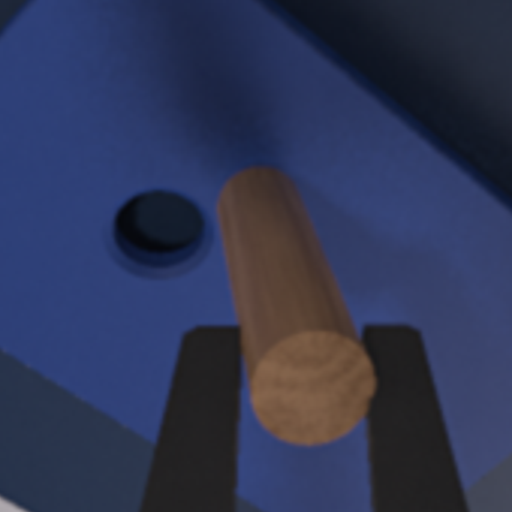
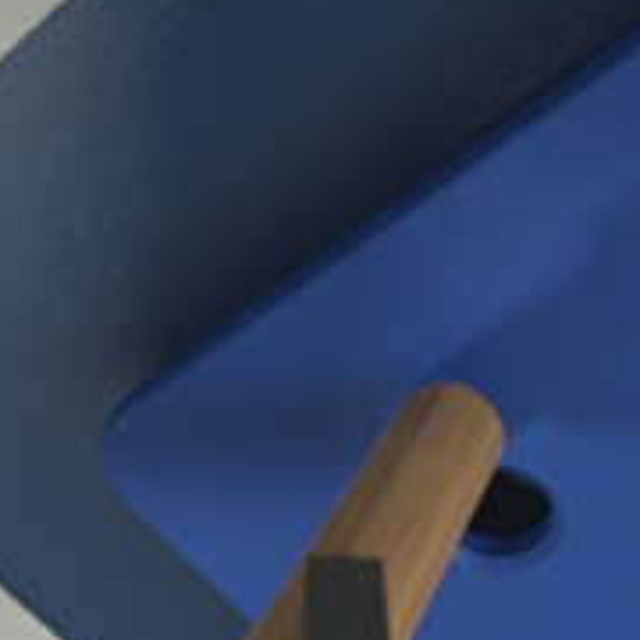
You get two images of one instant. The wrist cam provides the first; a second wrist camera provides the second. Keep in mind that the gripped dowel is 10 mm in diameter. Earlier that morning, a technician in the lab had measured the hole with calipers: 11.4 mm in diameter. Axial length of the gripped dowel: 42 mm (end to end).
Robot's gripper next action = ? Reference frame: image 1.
Tilt the gripped dowel's back end 3.6 deg to the left and 12.4 deg away from the viewer, pivoting on its tip. Move the gripped dowel 12.0 mm to the left and 6.6 mm away from the viewer. Then slide it straight in.
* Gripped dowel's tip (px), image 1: (259, 206)
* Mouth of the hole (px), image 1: (158, 234)
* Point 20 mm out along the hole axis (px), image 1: (148, 342)
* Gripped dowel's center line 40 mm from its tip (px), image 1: (310, 379)
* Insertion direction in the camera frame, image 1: [-0.07, -0.42, 0.91]
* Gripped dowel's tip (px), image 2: (449, 431)
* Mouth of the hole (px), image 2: (494, 520)
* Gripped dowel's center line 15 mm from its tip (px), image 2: (399, 519)
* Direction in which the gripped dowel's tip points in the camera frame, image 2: [0.35, -0.38, 0.86]
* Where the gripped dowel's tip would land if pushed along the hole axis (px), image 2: (452, 407)
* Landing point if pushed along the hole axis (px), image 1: (258, 189)
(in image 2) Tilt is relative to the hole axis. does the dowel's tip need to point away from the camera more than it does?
no
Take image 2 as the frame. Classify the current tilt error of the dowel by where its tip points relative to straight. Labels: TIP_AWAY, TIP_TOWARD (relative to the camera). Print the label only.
TIP_AWAY
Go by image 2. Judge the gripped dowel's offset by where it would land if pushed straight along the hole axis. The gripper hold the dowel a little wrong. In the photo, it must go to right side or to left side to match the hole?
Right side
